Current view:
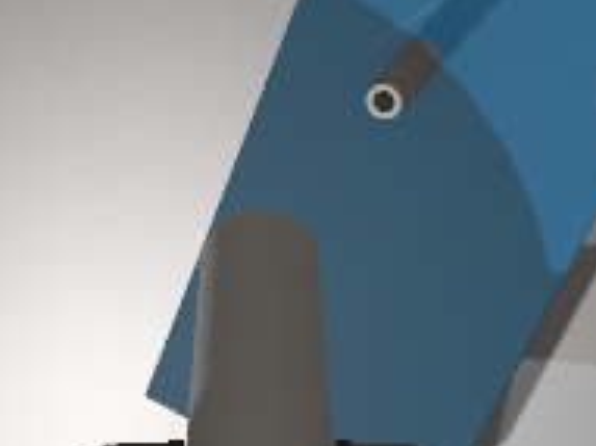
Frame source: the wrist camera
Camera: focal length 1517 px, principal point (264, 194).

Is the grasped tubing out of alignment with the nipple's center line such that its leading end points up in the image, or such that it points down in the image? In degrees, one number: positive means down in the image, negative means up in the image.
-2
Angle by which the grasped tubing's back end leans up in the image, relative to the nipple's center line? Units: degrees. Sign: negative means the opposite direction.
-2
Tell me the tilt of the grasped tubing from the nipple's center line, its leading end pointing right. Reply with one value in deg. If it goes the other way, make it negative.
-19
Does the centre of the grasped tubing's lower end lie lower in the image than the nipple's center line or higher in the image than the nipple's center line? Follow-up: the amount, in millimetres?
lower, 6 mm
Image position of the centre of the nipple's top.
(383, 101)
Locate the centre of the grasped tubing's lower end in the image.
(260, 261)
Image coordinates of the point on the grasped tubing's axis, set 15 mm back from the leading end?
(259, 347)
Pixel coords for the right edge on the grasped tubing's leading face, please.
(319, 261)
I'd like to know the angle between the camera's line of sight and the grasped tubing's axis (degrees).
27°
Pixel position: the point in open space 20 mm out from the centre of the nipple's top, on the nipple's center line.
(326, 168)
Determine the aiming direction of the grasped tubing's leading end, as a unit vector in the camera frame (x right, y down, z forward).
[0.00, -0.41, 0.91]
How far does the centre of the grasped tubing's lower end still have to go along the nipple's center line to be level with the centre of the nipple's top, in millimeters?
30 mm
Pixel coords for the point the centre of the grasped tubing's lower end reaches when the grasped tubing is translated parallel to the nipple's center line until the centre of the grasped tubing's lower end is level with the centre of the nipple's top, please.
(355, 148)
